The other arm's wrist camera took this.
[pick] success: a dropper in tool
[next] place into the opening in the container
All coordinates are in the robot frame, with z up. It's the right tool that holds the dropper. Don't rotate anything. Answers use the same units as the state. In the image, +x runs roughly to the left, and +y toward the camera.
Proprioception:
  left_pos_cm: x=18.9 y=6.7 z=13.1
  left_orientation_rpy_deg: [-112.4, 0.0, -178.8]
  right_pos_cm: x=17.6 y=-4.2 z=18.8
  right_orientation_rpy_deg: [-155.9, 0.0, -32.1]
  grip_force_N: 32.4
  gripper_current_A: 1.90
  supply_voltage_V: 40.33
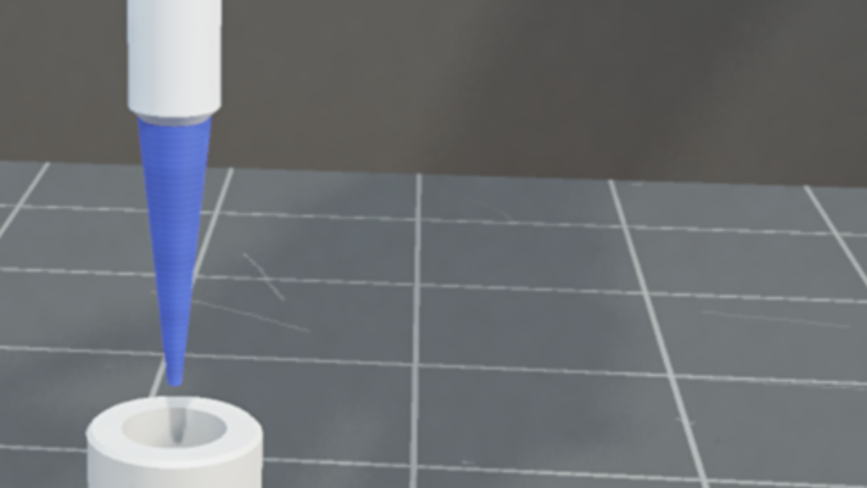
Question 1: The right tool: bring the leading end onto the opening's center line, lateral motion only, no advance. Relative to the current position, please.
x=0.0 y=0.0 z=0.0
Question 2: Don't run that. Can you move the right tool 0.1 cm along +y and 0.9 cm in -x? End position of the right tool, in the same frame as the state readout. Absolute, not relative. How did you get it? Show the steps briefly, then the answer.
Now at x=17.6 y=-4.2 z=18.8
Move by x=-0.9 y=0.1 z=0.0
x: 17.6 - 0.9 = 16.7
y: -4.2 + 0.1 = -4.1
z: 18.8 + 0.0 = 18.8
Answer: x=16.7 y=-4.1 z=18.8
